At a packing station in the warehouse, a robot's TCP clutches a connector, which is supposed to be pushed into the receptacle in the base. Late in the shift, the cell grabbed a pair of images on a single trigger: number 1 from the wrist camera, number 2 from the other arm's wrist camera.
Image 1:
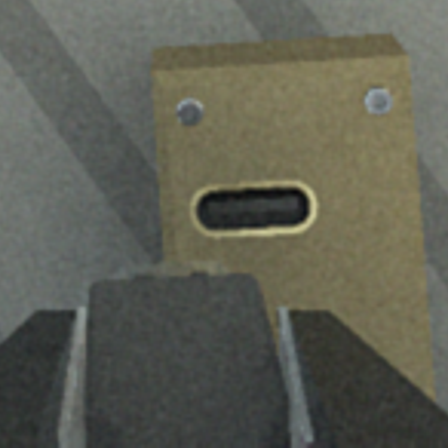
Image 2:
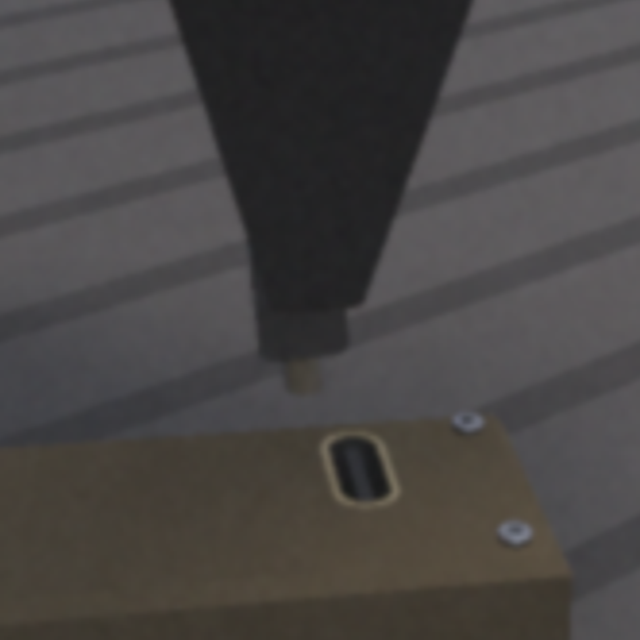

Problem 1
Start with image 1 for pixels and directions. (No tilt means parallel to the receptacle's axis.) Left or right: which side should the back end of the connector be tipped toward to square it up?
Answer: Left

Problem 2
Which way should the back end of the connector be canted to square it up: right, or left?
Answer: It should be canted left.

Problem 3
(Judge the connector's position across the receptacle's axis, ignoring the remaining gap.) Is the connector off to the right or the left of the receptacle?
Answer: It's off to the left.

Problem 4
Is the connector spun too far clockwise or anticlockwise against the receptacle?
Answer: clockwise

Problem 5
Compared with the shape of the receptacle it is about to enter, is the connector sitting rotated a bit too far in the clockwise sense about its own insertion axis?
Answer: Yes

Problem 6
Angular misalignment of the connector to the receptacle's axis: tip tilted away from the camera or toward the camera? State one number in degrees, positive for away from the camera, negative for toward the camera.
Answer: -5

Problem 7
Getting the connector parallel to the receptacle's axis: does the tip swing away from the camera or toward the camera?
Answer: away

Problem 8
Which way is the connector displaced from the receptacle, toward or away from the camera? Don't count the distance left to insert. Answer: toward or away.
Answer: away

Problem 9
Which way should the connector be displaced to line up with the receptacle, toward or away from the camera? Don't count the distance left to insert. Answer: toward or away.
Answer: toward

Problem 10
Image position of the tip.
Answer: (170, 280)

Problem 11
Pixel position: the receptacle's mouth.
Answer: (253, 208)

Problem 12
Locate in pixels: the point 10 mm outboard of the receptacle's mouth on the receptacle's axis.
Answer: (259, 244)

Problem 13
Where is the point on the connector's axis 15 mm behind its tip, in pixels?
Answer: (179, 358)

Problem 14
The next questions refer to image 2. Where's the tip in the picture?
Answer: (303, 363)

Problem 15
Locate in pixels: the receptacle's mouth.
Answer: (359, 468)

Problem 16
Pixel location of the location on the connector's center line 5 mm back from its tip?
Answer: (300, 327)

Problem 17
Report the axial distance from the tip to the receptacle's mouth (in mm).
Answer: 8.4

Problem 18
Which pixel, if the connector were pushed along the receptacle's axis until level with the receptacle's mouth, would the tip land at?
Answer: (303, 424)

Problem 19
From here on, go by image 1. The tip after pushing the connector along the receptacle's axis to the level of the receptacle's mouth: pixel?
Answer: (170, 248)
